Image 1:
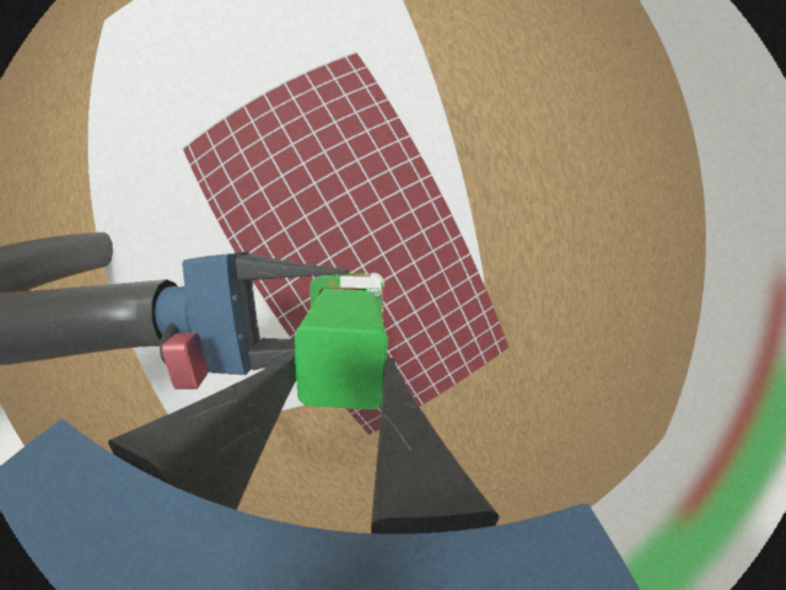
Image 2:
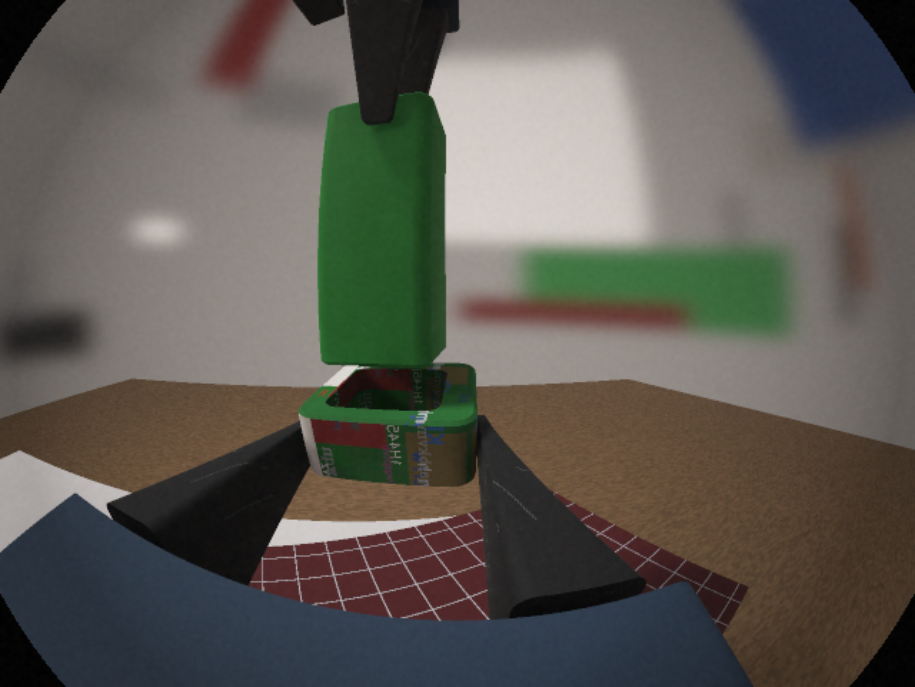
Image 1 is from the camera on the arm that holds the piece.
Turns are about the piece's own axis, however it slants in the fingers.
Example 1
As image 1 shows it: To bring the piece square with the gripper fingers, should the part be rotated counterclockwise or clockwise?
Counterclockwise
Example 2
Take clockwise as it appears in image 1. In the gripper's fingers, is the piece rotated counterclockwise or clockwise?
Clockwise
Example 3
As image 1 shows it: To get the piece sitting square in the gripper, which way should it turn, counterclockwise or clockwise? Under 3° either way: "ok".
Counterclockwise
